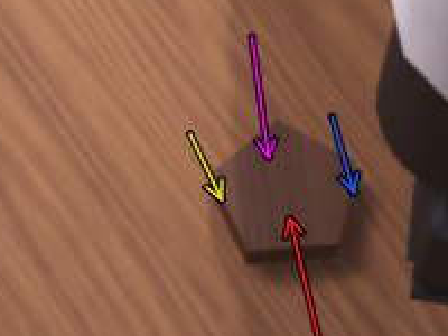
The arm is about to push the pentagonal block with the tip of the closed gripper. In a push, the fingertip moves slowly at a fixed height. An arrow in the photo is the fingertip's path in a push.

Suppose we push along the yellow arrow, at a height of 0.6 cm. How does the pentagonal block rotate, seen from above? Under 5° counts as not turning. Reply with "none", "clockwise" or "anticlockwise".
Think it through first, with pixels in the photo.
The push goes from [189, 133] to [221, 199].
In the photo, it goes mostly down.
The center of mass is at [284, 196].
The push's line passes left of the center of mass.
Pushing down, left of the center of mass, turns it counterclockwise.
Answer: anticlockwise
